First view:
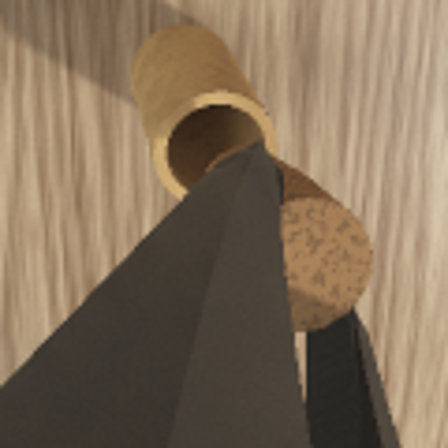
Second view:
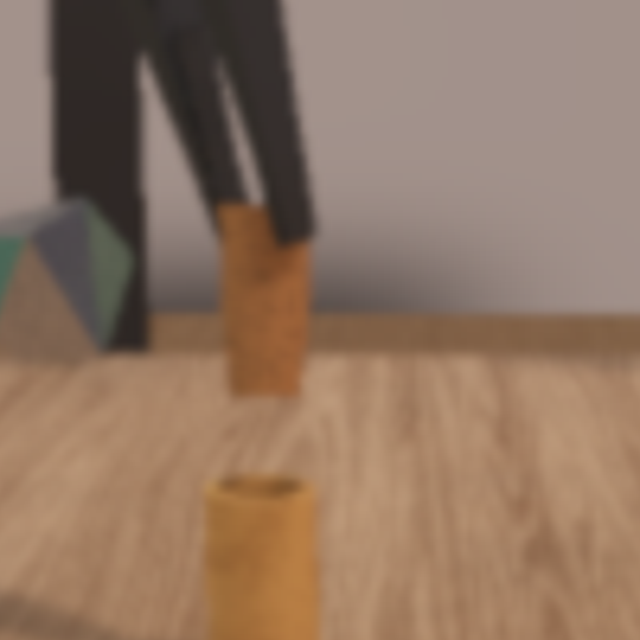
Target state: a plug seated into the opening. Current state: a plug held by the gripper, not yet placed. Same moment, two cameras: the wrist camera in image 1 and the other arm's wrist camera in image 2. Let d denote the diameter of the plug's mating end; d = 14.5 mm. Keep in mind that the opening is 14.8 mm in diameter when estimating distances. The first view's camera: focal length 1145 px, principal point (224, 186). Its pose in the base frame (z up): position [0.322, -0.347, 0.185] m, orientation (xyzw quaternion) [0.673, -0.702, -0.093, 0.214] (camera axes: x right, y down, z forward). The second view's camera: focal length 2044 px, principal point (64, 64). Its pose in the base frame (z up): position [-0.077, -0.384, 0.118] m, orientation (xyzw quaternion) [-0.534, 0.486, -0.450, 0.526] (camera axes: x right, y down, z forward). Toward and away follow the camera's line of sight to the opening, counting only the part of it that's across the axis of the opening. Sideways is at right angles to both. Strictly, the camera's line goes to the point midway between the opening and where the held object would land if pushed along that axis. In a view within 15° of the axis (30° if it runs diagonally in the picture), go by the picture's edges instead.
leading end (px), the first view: (243, 188)
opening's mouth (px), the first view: (216, 151)
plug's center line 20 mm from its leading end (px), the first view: (280, 235)
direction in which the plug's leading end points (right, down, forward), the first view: [-0.20, -0.27, 0.94]
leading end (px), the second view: (264, 395)
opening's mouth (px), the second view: (259, 487)
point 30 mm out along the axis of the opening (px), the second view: (254, 305)
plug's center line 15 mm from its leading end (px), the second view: (265, 303)
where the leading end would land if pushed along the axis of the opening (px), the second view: (267, 486)
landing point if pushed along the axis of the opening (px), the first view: (224, 145)
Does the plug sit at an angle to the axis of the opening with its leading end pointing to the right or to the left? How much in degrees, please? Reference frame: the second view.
2 degrees left
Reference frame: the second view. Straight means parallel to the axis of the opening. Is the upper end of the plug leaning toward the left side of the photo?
No
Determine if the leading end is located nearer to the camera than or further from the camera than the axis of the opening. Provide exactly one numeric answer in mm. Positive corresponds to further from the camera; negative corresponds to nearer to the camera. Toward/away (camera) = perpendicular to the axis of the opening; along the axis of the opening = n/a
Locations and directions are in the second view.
0.8
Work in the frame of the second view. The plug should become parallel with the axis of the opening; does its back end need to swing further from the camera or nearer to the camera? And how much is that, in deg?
9 degrees nearer
